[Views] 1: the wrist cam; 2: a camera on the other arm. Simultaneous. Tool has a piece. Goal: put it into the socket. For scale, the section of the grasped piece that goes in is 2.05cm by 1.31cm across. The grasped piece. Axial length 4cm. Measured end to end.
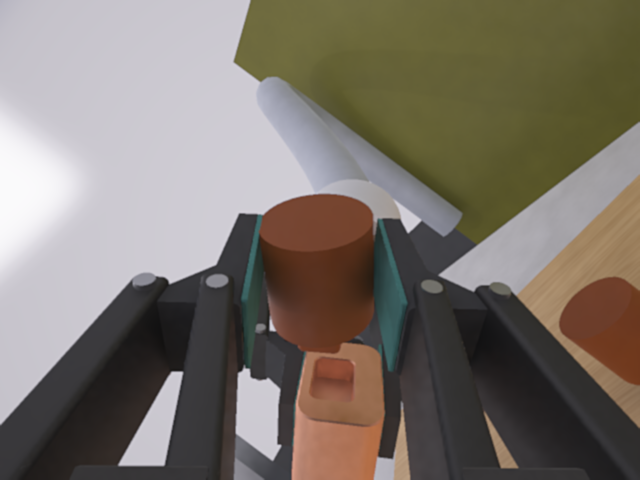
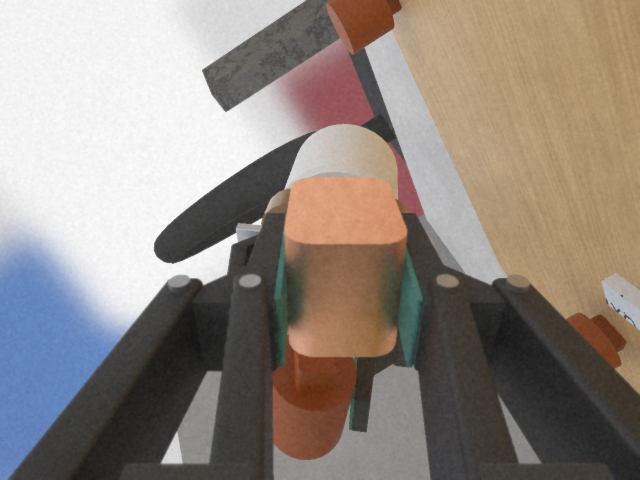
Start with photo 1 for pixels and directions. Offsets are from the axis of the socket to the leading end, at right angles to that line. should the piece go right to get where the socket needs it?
yes

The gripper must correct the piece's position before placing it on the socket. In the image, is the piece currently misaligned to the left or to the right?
To the left

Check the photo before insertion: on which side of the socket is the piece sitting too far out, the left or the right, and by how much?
The left, 4.6 mm

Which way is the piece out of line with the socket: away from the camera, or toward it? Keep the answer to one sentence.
It is out of line toward the camera.

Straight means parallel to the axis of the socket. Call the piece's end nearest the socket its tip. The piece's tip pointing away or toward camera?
away

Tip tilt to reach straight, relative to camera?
7.4° toward the camera.

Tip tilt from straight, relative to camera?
7.4° away from the camera.

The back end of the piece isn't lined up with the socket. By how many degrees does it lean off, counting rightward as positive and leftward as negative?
-6.8°

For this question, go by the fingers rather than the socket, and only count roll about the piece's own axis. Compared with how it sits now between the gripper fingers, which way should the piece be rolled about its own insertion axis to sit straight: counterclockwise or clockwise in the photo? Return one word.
counterclockwise

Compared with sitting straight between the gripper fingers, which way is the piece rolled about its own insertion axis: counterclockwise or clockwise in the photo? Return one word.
clockwise

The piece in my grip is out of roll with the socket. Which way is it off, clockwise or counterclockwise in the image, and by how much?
Clockwise, by 5.2°.

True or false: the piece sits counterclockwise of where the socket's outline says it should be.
False.

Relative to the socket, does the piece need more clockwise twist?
No.
